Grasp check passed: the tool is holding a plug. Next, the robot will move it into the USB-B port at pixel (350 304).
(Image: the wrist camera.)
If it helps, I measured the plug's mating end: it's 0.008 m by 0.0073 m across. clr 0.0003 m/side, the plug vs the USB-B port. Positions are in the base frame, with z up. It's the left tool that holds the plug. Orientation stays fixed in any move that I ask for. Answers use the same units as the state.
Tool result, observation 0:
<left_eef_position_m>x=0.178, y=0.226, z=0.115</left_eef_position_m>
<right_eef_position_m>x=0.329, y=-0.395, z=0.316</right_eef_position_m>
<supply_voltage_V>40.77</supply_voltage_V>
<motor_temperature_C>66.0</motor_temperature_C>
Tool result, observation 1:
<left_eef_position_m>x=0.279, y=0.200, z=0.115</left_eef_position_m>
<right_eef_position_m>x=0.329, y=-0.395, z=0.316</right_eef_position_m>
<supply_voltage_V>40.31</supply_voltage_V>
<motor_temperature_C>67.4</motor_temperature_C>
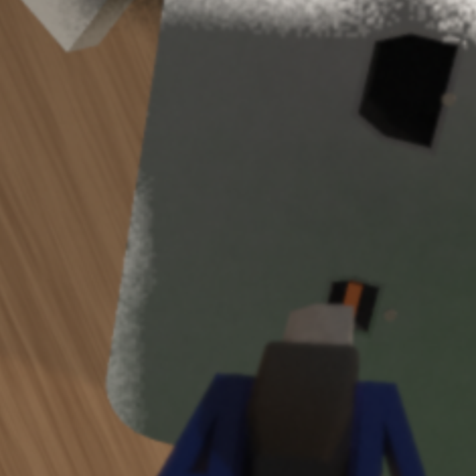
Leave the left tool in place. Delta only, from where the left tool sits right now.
x=0.000, y=0.000, z=0.000
